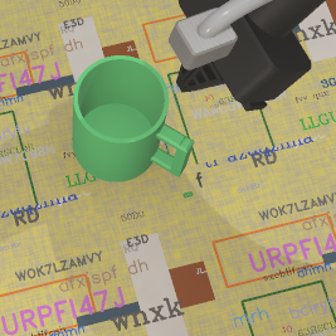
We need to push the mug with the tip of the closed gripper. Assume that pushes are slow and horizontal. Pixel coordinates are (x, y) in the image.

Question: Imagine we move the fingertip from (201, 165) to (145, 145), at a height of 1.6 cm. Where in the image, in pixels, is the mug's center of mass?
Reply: (124, 127)

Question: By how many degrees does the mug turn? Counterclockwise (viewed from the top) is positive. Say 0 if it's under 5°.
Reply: 0
